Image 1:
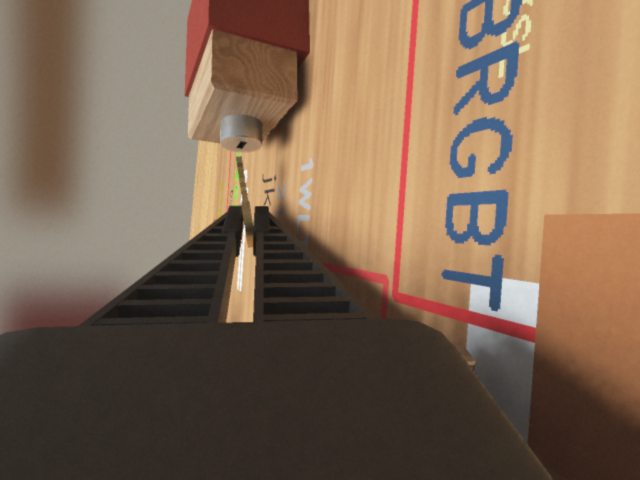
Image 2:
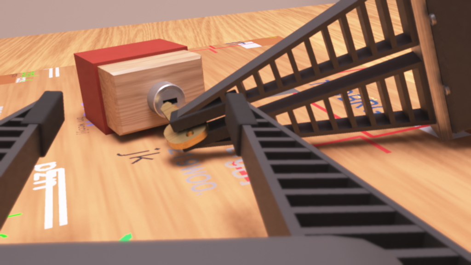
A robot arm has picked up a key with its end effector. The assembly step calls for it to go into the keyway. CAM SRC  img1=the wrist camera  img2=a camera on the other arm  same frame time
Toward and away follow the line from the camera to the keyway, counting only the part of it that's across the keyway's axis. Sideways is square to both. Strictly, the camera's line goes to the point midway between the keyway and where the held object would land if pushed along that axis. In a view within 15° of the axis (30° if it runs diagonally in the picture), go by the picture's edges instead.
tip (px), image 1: [238, 157]
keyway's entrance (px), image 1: [241, 145]
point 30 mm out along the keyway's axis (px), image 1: [240, 210]
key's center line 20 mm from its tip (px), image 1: [245, 200]
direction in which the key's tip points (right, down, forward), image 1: [-0.15, -0.99, 0.00]
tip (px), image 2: [166, 104]
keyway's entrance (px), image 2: [170, 101]
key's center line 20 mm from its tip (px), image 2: [179, 121]
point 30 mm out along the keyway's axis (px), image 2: [194, 114]
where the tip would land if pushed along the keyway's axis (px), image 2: [163, 103]
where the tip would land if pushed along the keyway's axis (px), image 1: [238, 148]
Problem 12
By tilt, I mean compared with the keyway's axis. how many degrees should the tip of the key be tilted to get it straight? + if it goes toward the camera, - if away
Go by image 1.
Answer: -8.6°
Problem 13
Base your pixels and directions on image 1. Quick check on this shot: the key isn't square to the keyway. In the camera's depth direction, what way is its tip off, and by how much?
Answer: Toward the camera, 8.6°
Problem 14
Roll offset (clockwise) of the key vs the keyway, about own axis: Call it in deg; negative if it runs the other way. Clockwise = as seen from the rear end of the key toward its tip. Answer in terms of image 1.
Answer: -18.5
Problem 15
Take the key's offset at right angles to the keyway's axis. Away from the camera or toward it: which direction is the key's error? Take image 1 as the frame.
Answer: Away from the camera.
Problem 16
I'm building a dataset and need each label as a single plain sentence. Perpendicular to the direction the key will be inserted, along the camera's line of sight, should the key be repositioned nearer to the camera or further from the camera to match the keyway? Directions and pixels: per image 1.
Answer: It should be repositioned nearer to the camera.
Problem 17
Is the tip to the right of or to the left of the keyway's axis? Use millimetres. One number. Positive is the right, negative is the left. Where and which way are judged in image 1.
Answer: -1.2
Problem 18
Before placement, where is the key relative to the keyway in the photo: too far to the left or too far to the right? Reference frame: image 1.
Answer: It's too far to the left.
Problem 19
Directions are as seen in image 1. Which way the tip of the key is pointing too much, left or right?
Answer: It points too much to the left.
